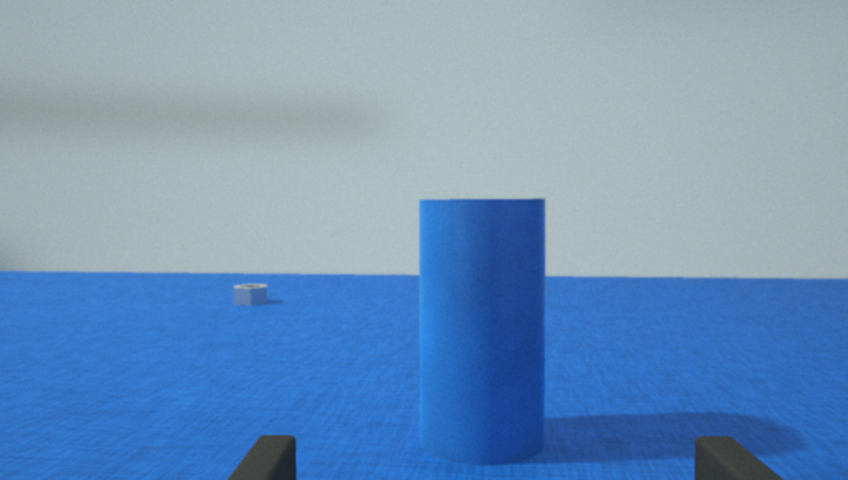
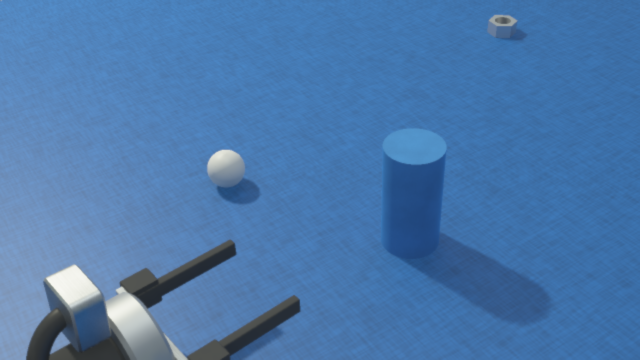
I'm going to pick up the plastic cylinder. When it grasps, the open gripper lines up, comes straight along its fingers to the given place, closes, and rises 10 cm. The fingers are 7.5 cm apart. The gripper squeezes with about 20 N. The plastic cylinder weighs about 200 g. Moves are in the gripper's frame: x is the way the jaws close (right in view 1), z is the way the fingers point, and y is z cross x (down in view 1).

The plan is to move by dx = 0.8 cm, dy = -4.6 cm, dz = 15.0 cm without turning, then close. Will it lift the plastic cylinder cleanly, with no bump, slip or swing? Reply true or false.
true

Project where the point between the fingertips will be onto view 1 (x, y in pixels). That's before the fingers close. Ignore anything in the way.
(483, 211)
